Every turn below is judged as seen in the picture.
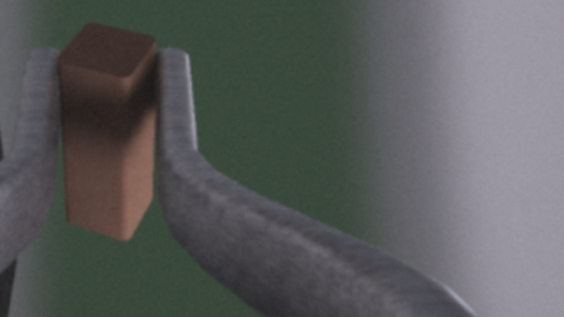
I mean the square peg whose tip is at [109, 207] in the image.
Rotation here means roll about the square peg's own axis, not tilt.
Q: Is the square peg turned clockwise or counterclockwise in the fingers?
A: clockwise

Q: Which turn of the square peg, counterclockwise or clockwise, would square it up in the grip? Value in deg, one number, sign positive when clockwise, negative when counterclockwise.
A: -23
